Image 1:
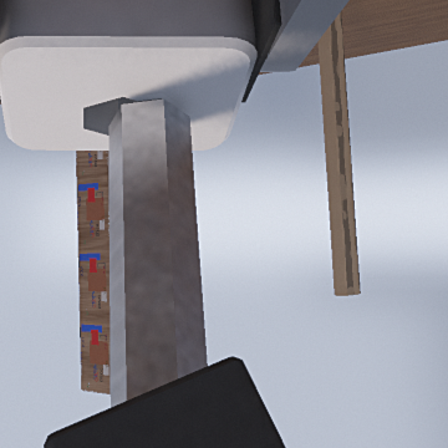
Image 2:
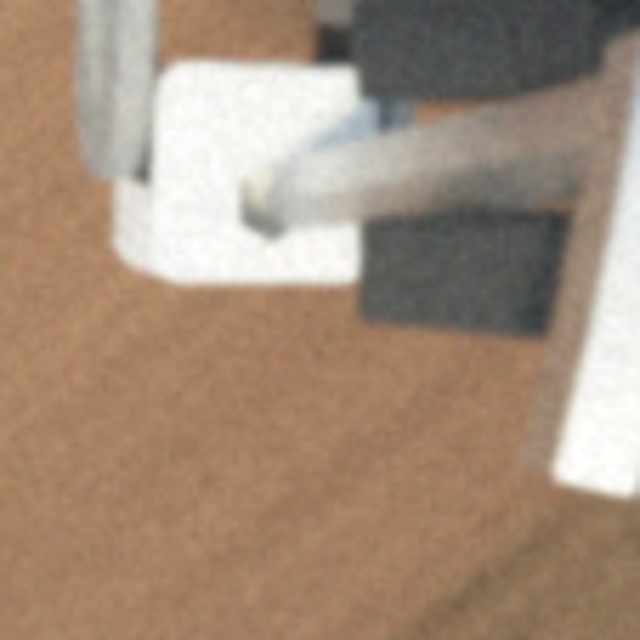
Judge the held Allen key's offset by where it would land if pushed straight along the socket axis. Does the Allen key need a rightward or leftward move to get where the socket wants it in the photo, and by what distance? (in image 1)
Leftward, 3.1 mm

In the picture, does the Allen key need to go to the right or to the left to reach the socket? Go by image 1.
It needs to go to the left.

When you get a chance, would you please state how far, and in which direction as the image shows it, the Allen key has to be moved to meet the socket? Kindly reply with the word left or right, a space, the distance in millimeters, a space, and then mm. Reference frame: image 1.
left 3.1 mm

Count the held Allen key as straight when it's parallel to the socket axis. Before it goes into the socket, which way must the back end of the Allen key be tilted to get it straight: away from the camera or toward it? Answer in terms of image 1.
The back end must be tilted 5° away from the camera.

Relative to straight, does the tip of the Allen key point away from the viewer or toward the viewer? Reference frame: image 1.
away

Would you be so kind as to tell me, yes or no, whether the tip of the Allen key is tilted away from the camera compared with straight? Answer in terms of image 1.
Yes

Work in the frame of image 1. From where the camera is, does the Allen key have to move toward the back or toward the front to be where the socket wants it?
back

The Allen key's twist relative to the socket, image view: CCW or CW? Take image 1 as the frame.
CW

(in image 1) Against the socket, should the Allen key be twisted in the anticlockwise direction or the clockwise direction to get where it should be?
anticlockwise
